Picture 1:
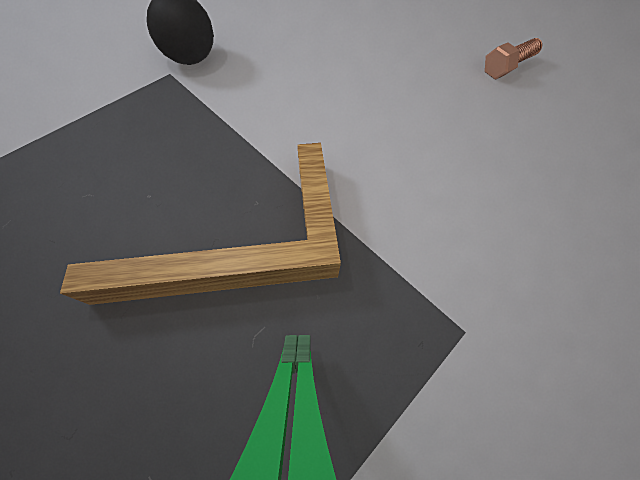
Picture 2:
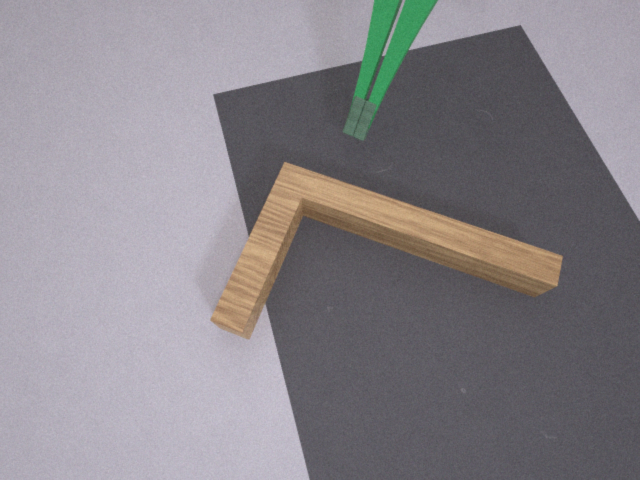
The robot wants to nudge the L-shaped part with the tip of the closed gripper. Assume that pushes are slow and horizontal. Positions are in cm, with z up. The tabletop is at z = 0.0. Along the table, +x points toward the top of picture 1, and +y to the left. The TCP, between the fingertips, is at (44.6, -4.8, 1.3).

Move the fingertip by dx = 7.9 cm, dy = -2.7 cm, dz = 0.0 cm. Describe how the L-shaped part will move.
It slides, and turns counterclockwise by about 20° (seen from above).

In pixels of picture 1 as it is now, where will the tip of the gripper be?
(341, 220)

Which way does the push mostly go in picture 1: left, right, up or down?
up

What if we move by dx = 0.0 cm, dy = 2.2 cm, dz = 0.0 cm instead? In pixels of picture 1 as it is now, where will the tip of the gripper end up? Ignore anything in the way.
(259, 340)

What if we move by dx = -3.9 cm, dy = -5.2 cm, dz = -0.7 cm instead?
(393, 419)
